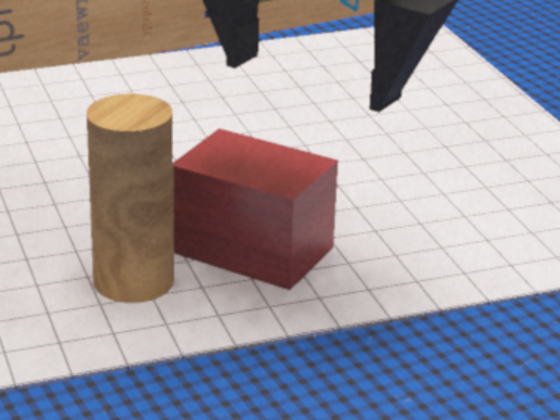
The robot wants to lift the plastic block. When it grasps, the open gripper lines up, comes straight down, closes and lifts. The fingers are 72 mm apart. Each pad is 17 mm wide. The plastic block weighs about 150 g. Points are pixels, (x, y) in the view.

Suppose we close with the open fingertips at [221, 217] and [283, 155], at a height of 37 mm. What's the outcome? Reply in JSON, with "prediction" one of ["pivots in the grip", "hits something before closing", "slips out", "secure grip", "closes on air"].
{"prediction": "secure grip"}
